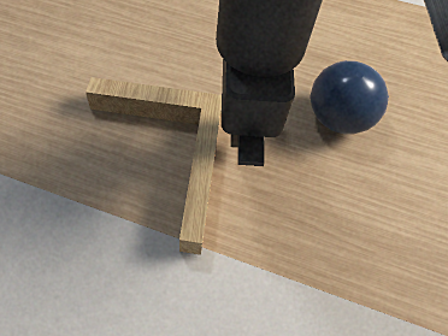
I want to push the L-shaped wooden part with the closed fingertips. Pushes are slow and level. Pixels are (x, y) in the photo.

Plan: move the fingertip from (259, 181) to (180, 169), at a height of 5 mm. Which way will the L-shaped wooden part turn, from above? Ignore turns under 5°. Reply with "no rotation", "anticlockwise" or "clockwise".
clockwise
